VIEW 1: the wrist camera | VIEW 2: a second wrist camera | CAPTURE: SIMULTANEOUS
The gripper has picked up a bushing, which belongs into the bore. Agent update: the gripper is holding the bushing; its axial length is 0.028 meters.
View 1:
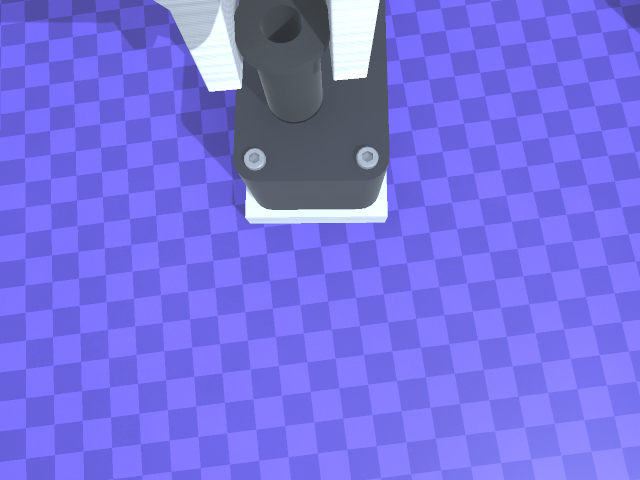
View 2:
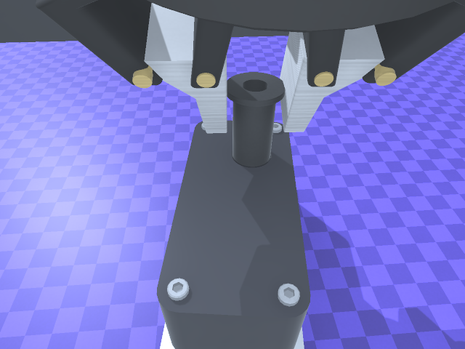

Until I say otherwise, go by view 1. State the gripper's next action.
It's lined up and straight, so push it straight in.
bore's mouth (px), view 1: (294, 96)
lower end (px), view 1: (294, 95)
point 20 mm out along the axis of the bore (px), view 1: (286, 48)
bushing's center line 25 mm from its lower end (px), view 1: (283, 32)
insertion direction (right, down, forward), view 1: [0.04, 0.18, 0.98]
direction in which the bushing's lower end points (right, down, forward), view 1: [0.04, 0.18, 0.98]
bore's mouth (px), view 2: (251, 154)
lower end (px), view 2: (251, 154)
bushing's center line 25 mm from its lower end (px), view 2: (254, 93)
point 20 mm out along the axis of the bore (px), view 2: (254, 107)
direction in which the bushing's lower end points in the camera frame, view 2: [0.00, 0.74, 0.67]
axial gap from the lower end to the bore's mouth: 0.2 mm
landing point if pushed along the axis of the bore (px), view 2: (251, 154)
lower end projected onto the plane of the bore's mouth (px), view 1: (294, 96)

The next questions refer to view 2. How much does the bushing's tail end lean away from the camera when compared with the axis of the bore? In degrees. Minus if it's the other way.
0
